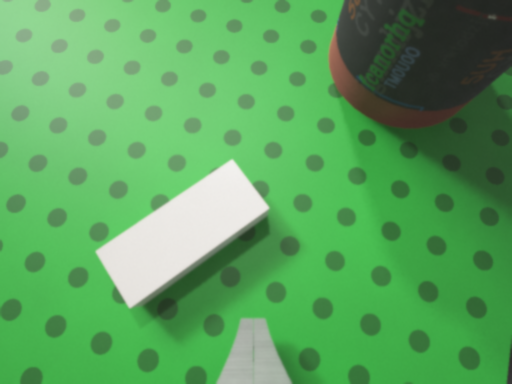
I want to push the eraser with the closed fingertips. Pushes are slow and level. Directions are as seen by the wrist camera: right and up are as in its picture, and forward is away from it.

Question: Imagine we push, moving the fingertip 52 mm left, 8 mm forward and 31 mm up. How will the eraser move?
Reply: It slides, and turns clockwise by about 45° (seen from above).
